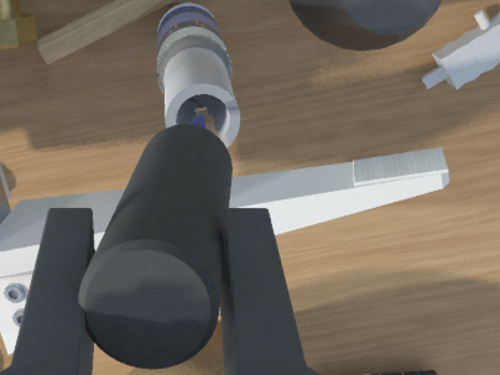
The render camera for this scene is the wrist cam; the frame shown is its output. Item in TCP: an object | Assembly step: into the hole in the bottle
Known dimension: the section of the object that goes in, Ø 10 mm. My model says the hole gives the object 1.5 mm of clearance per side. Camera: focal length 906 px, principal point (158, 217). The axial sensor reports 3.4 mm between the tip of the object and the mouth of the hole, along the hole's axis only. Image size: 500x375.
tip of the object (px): (200, 117)
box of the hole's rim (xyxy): [175, 94, 229, 146]
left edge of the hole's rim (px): (176, 125)
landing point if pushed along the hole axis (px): (199, 114)

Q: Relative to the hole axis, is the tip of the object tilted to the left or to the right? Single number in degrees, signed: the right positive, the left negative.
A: +5.3

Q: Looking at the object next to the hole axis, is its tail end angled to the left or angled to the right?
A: left

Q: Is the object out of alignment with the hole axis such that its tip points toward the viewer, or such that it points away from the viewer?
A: away

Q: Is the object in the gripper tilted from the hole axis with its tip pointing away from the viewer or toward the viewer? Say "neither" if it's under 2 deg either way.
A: away

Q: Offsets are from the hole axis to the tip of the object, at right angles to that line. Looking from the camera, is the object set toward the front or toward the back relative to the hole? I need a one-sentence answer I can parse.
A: It is set toward the front.
